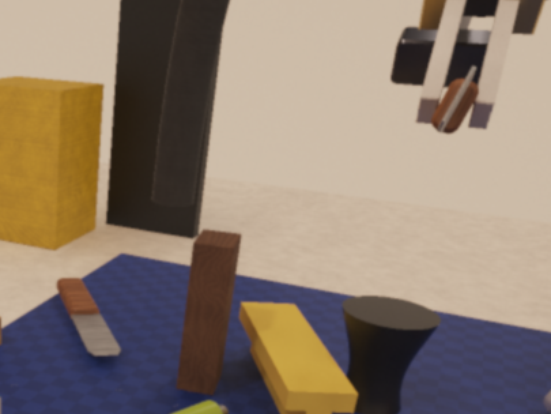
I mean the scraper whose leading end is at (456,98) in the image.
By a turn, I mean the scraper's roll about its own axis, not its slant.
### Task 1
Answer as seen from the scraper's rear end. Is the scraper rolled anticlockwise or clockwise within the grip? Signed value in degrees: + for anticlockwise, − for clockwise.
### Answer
16.1

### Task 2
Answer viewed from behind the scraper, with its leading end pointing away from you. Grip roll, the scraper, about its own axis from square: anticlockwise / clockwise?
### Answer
anticlockwise
